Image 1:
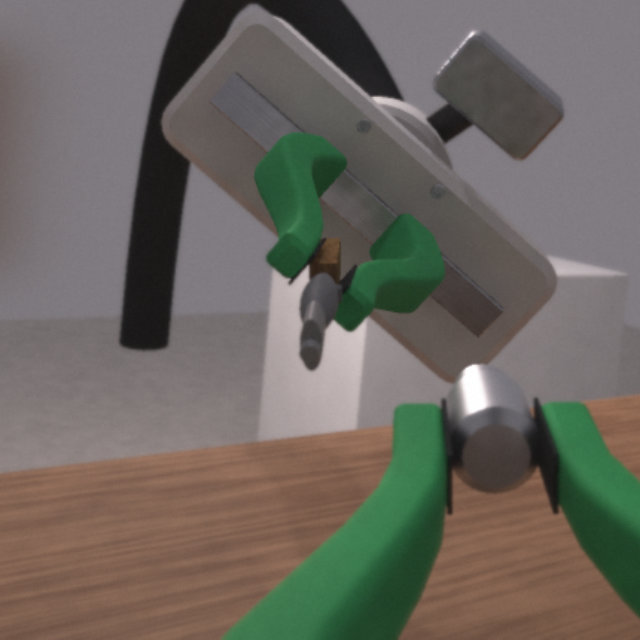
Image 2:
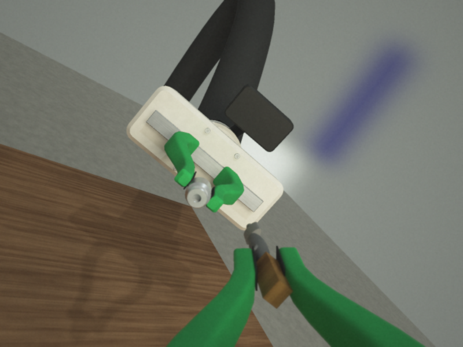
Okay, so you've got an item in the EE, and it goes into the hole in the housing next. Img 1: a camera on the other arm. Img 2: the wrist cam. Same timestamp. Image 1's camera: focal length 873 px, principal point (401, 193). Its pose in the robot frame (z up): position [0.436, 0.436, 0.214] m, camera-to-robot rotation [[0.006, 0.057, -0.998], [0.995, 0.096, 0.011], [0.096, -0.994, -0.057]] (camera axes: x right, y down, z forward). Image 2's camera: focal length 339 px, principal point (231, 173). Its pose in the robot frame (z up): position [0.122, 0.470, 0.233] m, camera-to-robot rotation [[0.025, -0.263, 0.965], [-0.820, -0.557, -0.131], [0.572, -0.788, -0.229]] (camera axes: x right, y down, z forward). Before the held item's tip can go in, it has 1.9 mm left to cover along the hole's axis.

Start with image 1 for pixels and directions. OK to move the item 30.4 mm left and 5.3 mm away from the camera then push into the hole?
Not yet. That move goes the wrong way. Swing the item's back end 2° right, pivoting on its tip. Shift the item 30.4 mm right and 5.3 mm away from the camera. Then push it straight in.
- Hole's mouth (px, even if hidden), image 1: (482, 393)
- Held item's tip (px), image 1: (309, 354)
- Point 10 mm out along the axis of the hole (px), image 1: (477, 372)
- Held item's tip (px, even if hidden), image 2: (249, 226)
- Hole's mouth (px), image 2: (197, 198)
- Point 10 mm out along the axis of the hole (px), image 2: (195, 203)
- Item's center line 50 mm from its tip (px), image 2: (267, 270)
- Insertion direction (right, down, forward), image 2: [-0.04, -0.18, 0.98]
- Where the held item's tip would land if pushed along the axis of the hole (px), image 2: (249, 225)
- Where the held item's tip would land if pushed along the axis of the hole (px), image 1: (308, 358)
